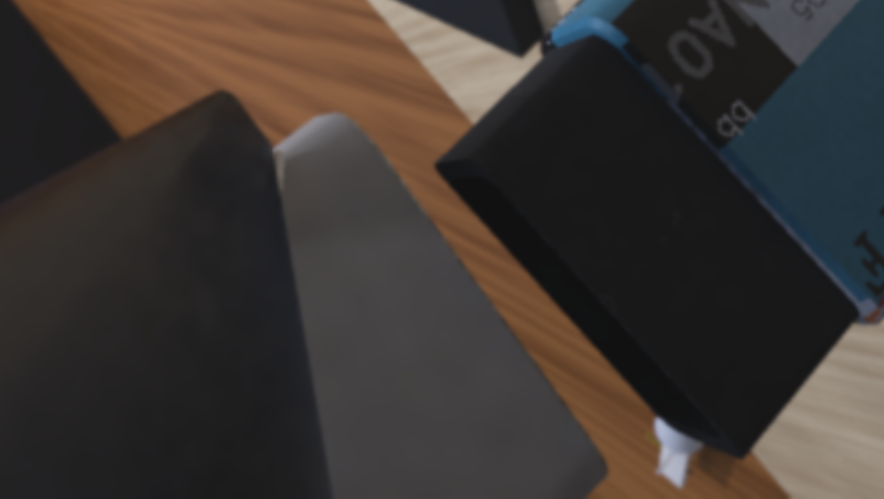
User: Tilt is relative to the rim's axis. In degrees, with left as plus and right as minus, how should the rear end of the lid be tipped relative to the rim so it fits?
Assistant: -5°
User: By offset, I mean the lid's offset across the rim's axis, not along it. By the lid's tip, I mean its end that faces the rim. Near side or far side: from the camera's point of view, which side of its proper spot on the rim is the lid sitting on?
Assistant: Far side
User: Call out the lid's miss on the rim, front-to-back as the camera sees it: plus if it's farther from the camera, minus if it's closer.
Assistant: +4 mm
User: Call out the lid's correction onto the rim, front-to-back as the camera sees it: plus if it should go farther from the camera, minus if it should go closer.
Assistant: -4 mm
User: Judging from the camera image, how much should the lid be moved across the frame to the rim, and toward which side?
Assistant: 8 mm toward the right
